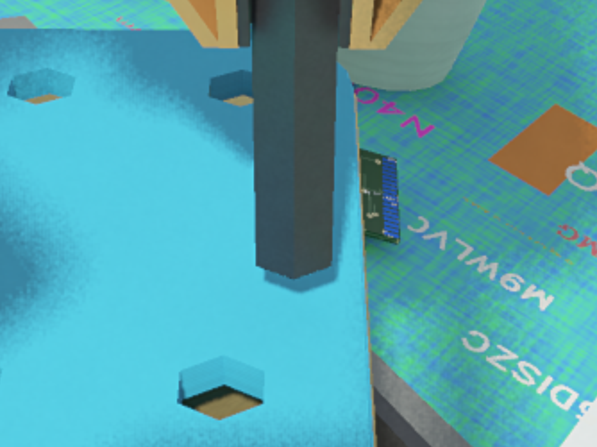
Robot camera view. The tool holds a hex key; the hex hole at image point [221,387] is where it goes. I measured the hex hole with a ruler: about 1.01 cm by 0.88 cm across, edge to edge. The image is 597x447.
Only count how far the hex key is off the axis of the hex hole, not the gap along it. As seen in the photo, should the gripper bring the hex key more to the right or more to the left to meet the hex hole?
It should bring it more to the left.

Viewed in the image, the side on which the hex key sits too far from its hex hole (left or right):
Right

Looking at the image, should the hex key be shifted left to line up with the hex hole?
Yes

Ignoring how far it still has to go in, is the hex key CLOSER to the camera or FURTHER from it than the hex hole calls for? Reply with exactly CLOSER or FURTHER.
FURTHER

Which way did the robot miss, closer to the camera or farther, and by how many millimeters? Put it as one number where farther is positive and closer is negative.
+14 mm
